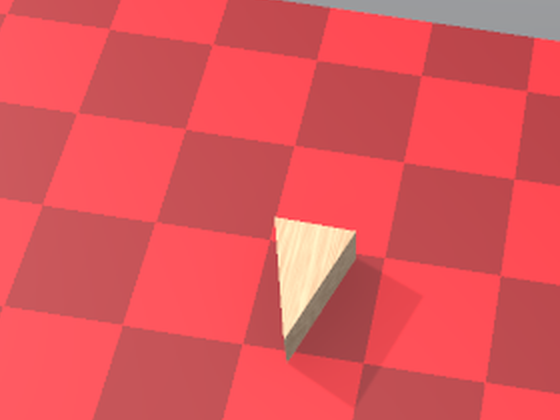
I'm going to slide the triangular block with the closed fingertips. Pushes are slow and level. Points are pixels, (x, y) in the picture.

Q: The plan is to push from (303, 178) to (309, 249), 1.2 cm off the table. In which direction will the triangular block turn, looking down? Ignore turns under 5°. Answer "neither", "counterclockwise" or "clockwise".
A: neither
